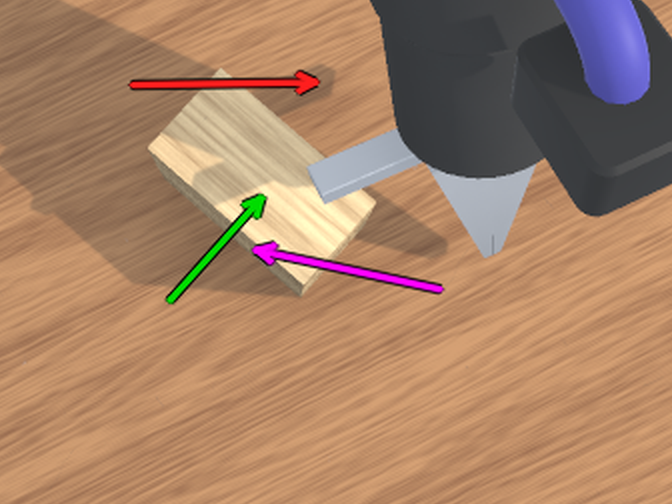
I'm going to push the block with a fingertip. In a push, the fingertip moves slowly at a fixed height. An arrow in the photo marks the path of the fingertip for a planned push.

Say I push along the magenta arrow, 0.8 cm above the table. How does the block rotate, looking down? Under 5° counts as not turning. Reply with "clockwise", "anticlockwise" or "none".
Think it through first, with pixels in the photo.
The push goes from (439, 289) to (256, 250).
In the photo, it goes mostly left.
The center of mass is at (262, 189). Projected to the push's height, it's at (263, 198).
The push's line passes below the center of mass.
Pushing left, below the center of mass, turns it clockwise.
Answer: clockwise
